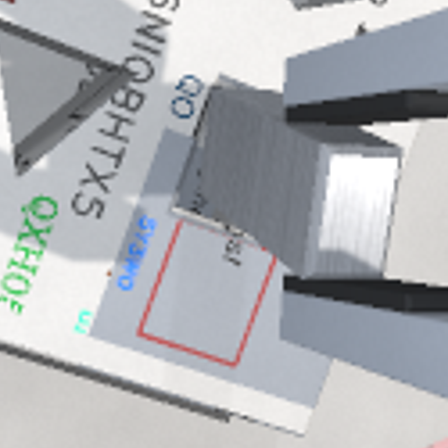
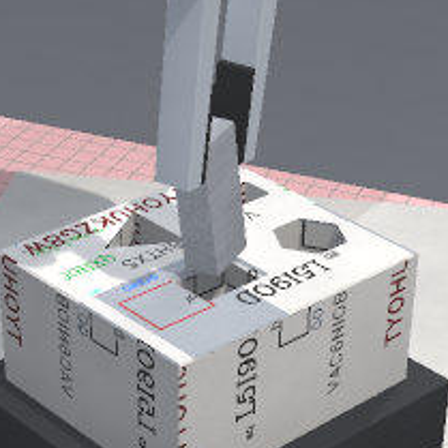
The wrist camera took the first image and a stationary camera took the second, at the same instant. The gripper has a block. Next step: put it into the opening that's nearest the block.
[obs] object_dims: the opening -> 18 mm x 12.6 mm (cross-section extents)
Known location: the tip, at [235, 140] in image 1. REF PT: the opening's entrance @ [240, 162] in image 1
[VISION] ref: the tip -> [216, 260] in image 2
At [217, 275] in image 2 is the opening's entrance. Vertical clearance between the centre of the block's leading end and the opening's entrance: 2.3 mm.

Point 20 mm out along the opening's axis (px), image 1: [308, 179]
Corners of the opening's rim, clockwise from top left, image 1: [224, 86], [301, 117], [257, 236], [178, 208]
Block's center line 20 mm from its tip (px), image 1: [292, 176]
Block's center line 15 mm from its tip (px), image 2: [210, 209]
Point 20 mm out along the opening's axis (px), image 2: [218, 204]
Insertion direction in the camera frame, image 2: [-0.03, 0.82, 0.57]
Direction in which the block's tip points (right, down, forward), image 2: [0.08, 0.77, 0.64]
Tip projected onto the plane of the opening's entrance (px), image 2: [216, 268]
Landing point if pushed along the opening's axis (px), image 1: [228, 139]

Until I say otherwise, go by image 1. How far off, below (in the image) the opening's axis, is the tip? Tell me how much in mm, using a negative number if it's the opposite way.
-3

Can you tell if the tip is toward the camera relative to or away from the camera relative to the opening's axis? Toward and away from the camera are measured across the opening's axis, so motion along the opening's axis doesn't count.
Toward

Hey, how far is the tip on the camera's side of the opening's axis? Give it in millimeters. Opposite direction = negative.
3

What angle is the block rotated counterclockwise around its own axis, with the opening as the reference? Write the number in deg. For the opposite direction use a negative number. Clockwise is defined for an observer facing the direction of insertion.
17.6

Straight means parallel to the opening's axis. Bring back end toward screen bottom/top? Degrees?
Toward screen top, 8.0°

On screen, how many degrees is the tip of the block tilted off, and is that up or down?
8.0°, up

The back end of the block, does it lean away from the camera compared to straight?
No
